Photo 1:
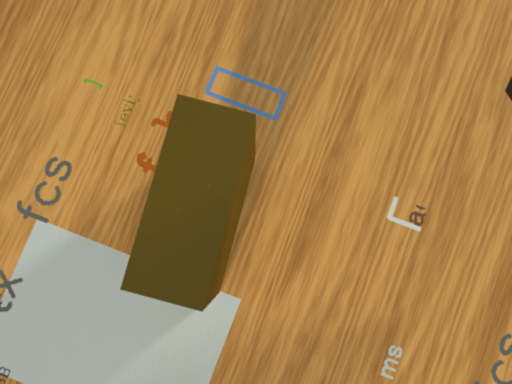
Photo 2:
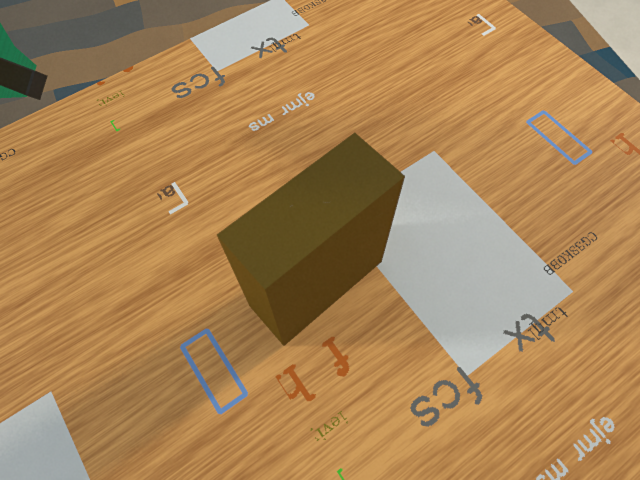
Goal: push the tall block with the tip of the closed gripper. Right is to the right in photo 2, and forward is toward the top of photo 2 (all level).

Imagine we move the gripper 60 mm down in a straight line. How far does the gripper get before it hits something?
About 51 mm
